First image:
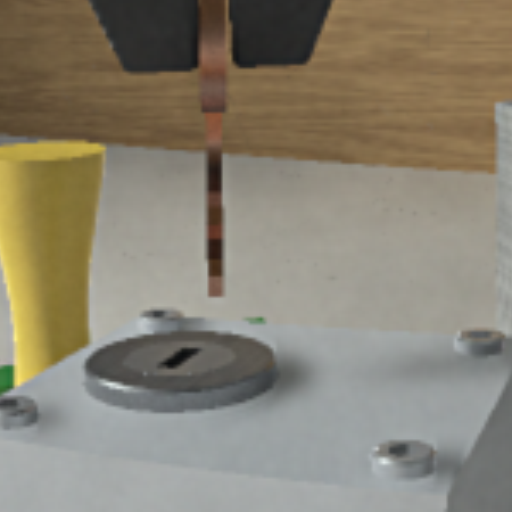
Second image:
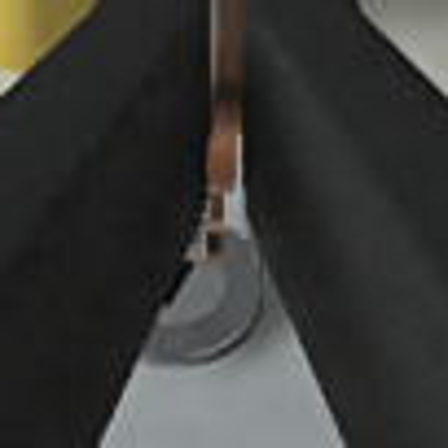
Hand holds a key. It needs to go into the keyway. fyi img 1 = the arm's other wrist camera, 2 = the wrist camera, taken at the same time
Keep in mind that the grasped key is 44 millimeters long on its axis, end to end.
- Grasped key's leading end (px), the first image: [215, 294]
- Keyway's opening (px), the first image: [179, 358]
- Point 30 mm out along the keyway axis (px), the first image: [166, 110]
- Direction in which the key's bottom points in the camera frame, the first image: [0.00, 1.00, 0.06]
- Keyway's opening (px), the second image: [174, 281]
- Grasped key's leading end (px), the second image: [211, 257]
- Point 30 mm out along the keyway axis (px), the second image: [172, 131]
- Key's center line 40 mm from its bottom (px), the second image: [228, 35]
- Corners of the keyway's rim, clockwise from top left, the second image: [178, 255], [196, 262], [169, 307], [151, 300]
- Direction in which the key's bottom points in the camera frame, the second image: [-0.06, 0.72, 0.69]
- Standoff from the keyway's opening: 8.4 mm
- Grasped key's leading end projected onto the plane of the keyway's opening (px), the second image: [210, 295]
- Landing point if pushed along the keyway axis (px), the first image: [219, 361]
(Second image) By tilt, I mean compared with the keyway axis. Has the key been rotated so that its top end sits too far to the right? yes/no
yes
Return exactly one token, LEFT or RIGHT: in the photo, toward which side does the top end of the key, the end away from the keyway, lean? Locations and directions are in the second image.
RIGHT
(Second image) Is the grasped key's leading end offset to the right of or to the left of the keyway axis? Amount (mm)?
Right, 4.7 mm
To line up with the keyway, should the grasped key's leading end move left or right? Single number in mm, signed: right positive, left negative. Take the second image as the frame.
-4.7
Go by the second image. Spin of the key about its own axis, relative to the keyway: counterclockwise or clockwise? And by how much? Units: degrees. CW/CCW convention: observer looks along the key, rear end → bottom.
Counterclockwise, 24°
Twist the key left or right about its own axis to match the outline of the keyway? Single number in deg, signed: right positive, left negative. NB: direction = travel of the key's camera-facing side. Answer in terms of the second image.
-24
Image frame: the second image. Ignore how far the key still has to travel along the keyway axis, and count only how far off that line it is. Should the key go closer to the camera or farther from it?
Farther
